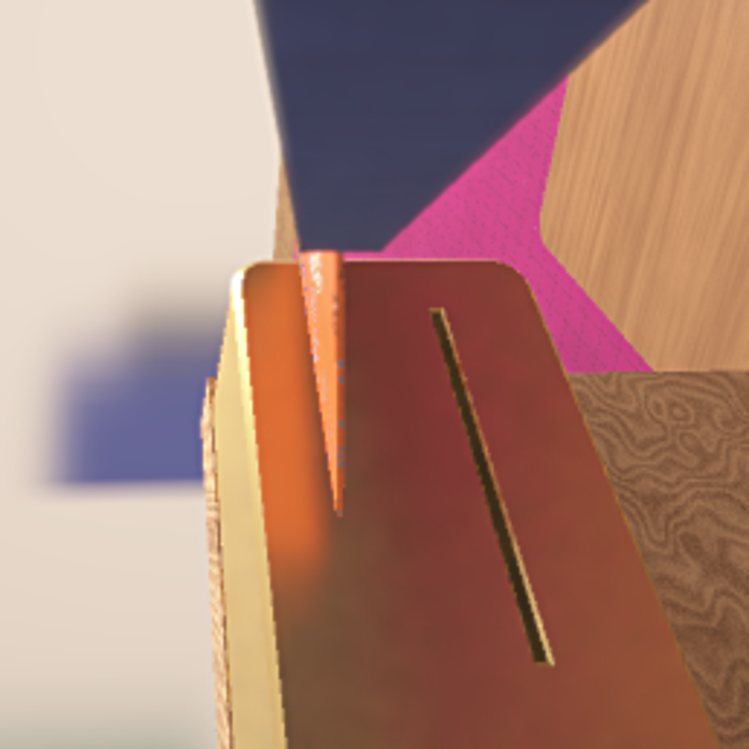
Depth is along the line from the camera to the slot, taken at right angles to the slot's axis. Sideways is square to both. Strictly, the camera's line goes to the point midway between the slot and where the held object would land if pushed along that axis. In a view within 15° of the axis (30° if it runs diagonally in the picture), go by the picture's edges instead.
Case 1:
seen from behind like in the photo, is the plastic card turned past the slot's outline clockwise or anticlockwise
clockwise
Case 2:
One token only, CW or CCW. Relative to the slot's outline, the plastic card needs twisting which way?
CCW
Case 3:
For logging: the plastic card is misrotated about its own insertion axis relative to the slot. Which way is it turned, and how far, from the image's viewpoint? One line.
clockwise 2 degrees
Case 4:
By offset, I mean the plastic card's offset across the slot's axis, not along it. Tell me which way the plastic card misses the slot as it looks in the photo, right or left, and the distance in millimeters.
Left, 30.8 millimeters
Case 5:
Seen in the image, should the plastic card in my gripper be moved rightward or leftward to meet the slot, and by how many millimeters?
Rightward, 30.8 mm
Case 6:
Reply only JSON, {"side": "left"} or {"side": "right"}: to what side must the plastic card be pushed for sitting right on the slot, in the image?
{"side": "right"}
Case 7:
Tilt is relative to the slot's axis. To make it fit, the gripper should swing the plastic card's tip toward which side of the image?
Left
